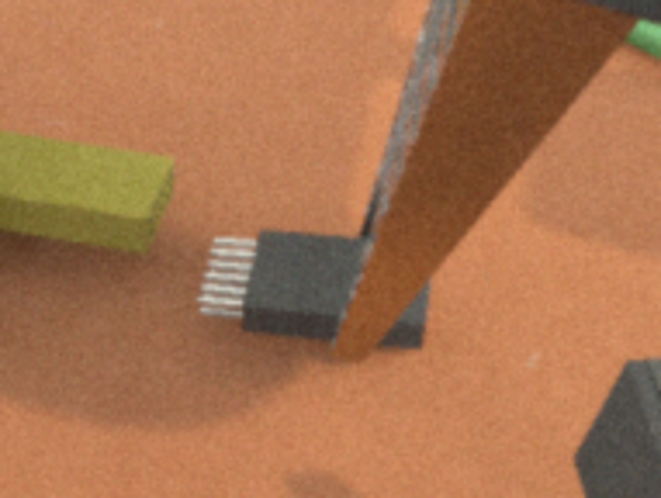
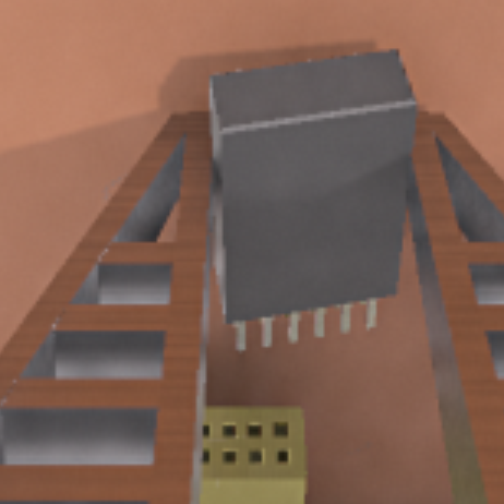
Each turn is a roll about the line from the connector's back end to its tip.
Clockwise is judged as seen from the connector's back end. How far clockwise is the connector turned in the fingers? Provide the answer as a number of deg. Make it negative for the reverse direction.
-10

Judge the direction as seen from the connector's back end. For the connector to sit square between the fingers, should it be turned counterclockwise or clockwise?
clockwise
